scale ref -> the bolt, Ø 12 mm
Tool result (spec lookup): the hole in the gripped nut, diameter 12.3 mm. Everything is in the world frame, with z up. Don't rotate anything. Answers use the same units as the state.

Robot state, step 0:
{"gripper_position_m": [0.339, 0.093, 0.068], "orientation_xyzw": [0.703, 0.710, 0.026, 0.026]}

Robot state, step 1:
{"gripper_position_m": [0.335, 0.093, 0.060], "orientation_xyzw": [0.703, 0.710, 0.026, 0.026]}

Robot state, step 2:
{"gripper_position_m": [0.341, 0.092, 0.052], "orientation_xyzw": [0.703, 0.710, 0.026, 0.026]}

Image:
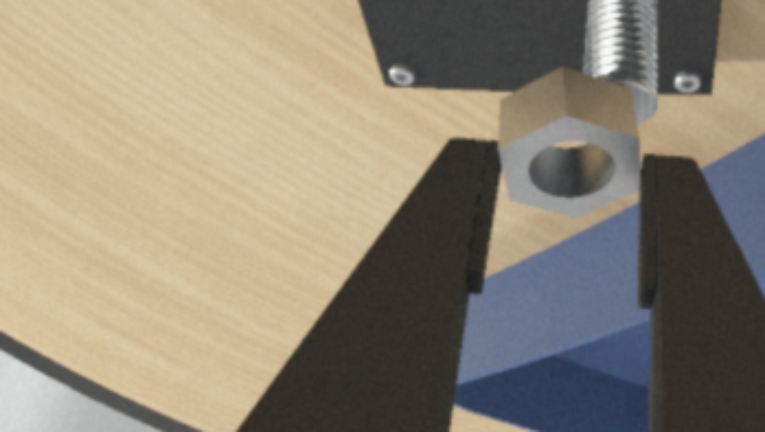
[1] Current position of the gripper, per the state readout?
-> [0.341, 0.092, 0.052]
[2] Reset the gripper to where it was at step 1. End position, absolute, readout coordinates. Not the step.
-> [0.335, 0.093, 0.060]
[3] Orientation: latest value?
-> [0.703, 0.710, 0.026, 0.026]
